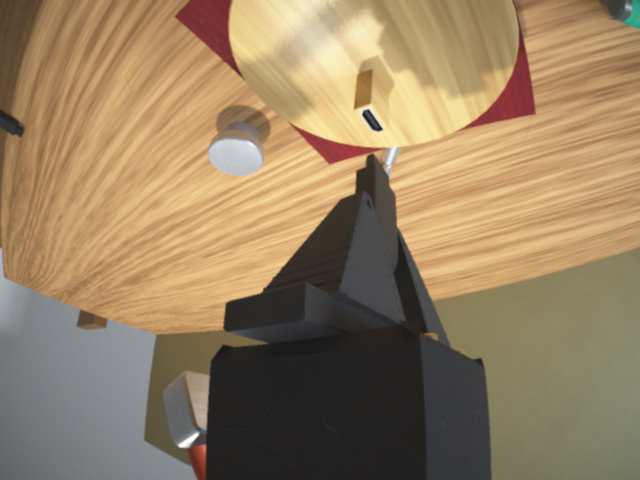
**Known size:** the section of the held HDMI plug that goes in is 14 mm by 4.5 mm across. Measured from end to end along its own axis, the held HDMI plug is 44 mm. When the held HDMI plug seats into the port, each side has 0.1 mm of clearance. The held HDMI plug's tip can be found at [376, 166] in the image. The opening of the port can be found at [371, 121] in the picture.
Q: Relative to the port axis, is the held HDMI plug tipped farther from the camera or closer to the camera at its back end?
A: Closer
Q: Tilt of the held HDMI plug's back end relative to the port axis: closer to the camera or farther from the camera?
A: Closer
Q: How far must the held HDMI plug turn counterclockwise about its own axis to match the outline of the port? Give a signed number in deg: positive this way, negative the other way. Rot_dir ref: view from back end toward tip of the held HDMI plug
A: -1
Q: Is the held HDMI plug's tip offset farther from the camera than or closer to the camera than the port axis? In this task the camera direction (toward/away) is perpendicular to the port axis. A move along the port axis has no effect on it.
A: Farther
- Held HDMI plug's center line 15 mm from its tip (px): [376, 194]
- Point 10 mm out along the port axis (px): [370, 137]
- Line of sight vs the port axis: 44°
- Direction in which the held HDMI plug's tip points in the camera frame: [0.11, -0.83, 0.55]
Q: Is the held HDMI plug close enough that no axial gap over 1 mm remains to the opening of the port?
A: No
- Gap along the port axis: 24 mm
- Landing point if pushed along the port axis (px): [378, 124]
